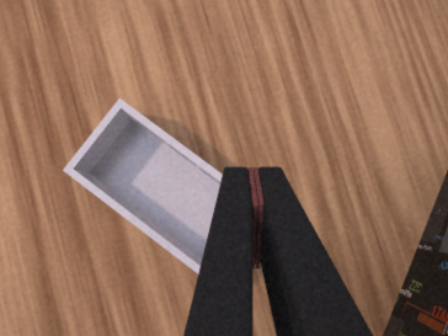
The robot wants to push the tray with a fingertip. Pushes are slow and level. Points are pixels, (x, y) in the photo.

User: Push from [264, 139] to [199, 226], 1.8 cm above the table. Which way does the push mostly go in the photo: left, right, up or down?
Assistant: down

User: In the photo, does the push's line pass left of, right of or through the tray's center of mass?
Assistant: Right of it

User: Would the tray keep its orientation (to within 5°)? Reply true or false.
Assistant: false
